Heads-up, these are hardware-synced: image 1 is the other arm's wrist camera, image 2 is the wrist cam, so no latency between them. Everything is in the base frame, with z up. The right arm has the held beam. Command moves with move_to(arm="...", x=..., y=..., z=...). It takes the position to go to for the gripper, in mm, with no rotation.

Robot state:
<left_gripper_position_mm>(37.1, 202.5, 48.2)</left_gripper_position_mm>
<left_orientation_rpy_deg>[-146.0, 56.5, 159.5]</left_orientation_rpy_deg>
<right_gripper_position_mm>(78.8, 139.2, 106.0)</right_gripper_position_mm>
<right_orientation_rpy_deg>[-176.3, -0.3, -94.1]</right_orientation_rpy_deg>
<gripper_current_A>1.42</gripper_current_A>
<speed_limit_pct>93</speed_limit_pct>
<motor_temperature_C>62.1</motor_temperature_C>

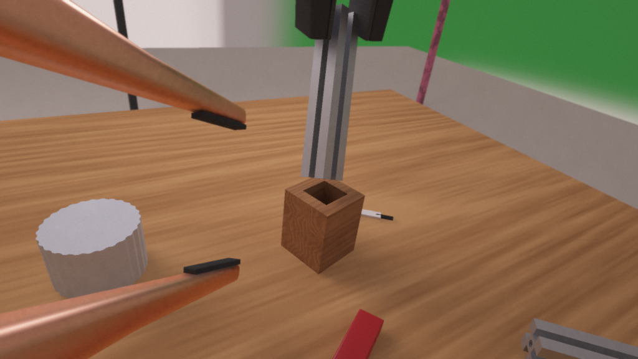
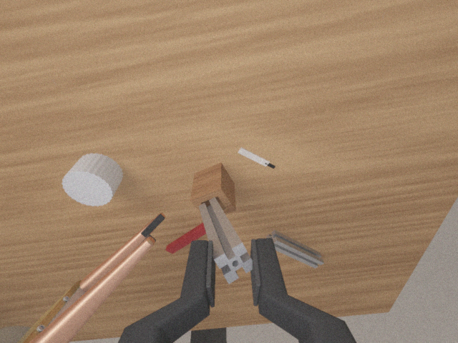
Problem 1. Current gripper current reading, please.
1.42 A

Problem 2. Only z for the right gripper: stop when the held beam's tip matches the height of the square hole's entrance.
move_to(arm="right", x=78.8, y=139.2, z=99.5)
